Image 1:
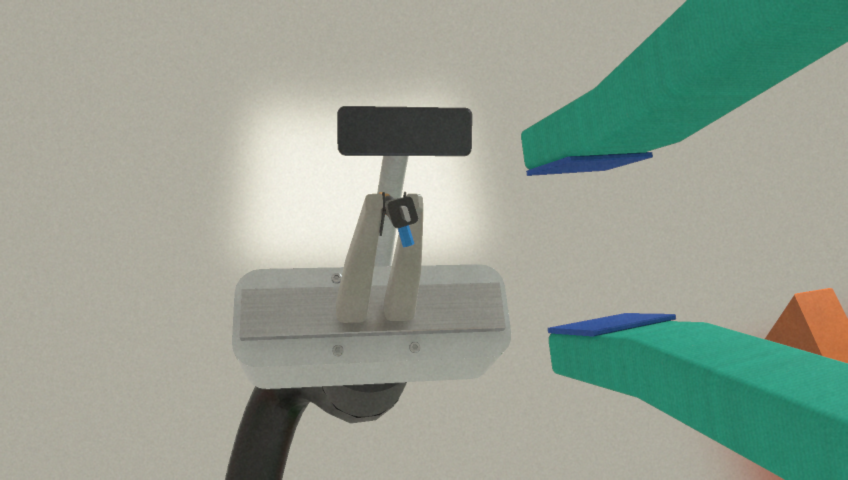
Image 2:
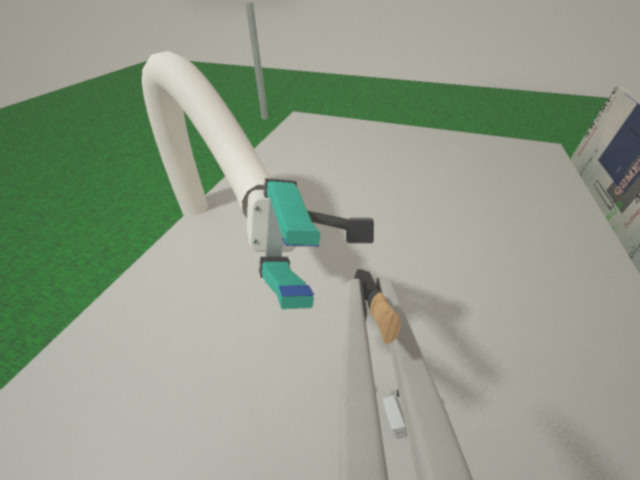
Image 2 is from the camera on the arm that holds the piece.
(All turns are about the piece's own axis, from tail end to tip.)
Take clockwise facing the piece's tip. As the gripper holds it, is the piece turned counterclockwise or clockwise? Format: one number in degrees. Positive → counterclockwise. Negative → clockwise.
+16.7

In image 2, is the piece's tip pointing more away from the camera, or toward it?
Away
